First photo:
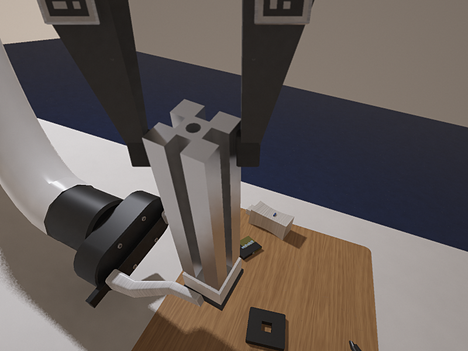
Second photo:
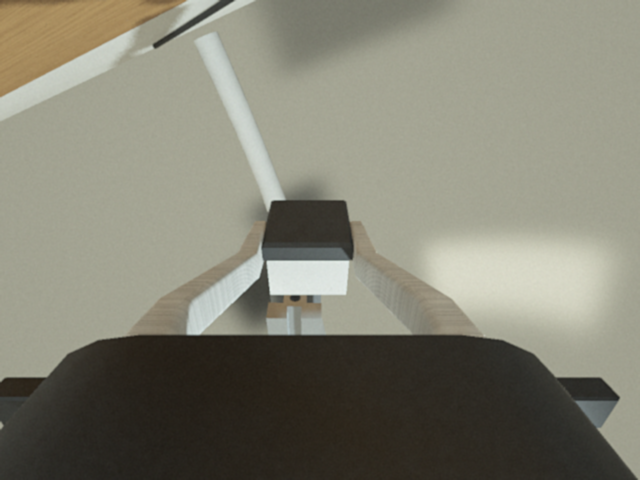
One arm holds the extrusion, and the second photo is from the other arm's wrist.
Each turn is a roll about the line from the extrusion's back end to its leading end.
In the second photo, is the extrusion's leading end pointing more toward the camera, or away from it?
Toward
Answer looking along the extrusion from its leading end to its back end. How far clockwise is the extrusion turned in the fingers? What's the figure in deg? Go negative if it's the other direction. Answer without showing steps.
-29
